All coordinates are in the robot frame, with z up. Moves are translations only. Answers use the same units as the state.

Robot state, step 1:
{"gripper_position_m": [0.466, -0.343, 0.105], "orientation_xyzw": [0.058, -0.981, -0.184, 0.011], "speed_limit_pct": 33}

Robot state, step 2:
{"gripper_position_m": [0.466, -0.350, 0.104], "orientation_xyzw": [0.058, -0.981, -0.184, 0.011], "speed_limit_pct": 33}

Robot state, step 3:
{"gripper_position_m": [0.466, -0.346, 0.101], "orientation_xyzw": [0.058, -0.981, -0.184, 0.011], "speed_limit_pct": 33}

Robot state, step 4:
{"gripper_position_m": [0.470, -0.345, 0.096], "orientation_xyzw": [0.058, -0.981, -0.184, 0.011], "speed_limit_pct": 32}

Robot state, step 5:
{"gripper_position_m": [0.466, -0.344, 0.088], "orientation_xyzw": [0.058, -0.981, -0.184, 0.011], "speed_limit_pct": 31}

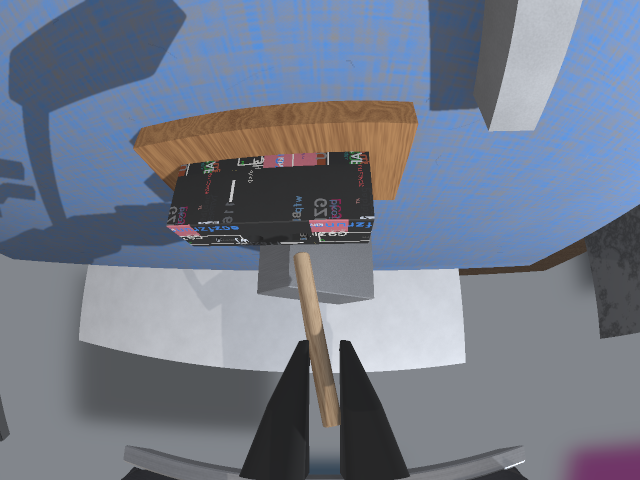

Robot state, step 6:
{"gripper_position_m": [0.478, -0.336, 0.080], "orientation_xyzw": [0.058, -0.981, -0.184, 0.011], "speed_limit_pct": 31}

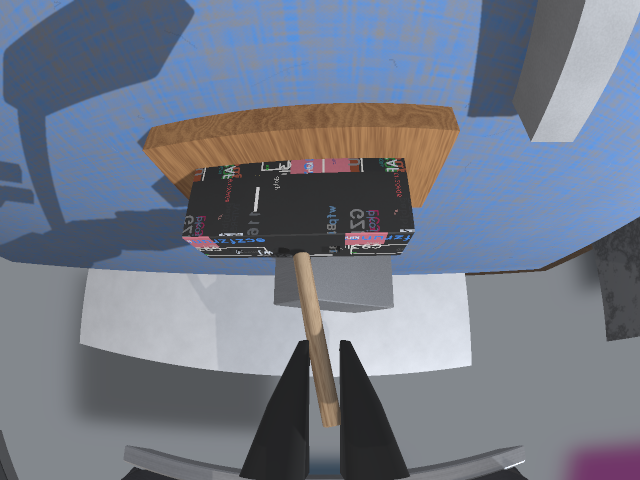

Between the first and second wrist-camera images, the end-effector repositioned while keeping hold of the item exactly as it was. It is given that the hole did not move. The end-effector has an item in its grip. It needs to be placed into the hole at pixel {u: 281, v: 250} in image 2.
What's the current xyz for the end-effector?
[0.478, -0.336, 0.080]

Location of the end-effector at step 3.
[0.466, -0.346, 0.101]
